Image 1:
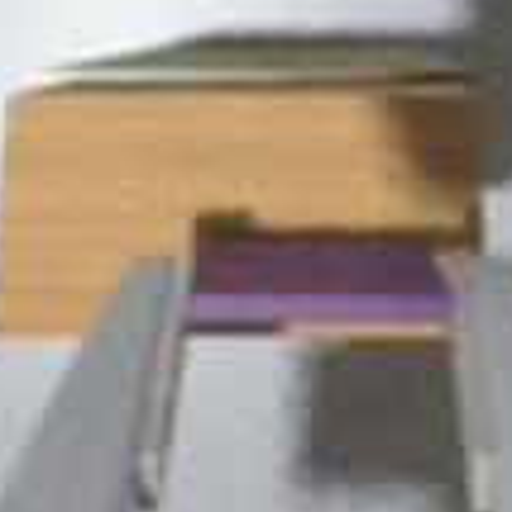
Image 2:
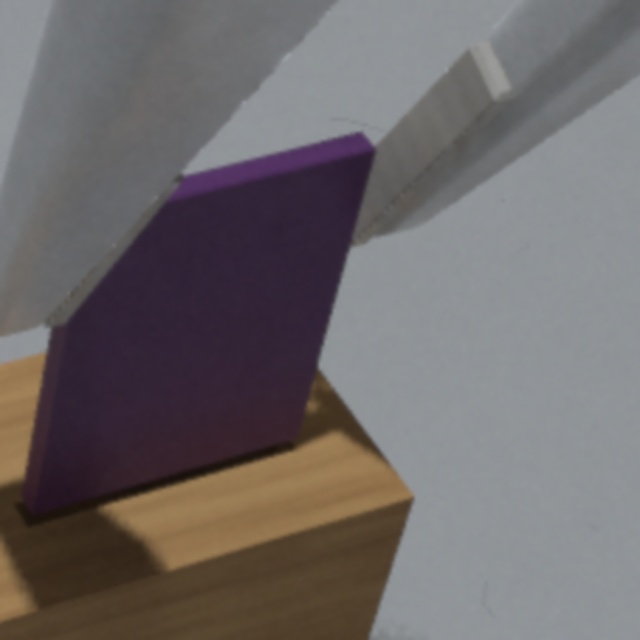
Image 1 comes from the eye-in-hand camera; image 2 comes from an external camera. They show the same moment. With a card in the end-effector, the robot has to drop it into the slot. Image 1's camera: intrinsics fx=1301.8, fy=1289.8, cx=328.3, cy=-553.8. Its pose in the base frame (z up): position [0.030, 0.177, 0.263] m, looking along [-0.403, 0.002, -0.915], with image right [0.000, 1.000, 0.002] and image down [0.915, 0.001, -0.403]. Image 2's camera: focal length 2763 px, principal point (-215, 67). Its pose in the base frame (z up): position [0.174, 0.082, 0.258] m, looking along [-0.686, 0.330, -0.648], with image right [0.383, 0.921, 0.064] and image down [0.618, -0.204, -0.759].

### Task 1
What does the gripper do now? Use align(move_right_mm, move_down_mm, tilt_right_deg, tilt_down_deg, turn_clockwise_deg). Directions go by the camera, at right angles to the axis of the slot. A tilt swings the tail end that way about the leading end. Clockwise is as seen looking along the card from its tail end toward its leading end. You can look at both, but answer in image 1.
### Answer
align(0.0, -0.2, 0, 0, 0)
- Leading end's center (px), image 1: (320, 249)
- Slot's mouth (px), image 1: (320, 245)
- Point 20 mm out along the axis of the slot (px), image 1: (319, 277)
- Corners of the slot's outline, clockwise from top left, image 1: (212, 231), (428, 231), (428, 258), (211, 258)
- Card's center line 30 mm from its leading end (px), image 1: (318, 303)
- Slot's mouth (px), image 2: (157, 476)
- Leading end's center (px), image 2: (161, 467)
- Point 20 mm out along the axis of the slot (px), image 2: (197, 301)
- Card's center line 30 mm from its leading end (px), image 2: (223, 193)
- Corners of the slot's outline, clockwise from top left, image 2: (13, 504), (281, 427), (297, 449), (27, 527)
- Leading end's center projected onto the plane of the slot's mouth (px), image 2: (158, 478)
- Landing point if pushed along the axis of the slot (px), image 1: (320, 247)
